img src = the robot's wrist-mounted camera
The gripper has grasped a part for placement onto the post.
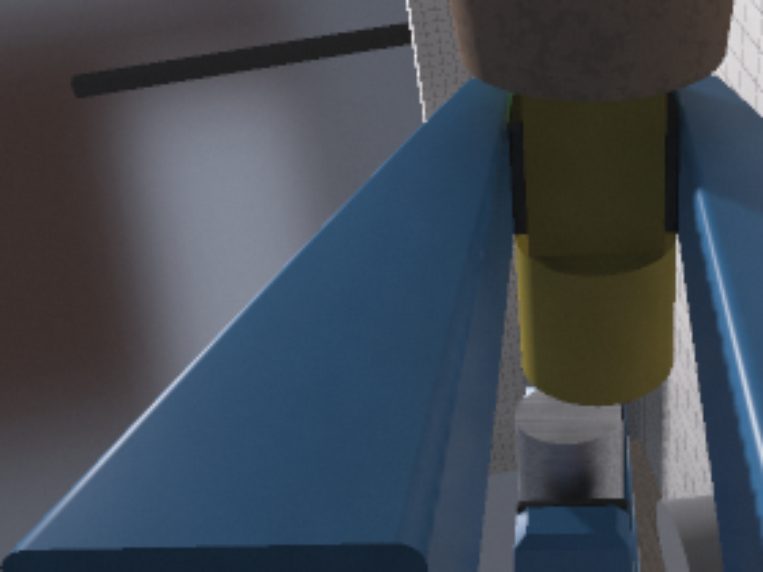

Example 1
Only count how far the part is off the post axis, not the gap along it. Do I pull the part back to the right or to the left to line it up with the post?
left

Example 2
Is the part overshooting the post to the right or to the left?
right

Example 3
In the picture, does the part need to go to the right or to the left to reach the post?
It needs to go to the left.

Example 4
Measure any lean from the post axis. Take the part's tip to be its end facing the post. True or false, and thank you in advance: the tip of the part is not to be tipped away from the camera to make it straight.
True
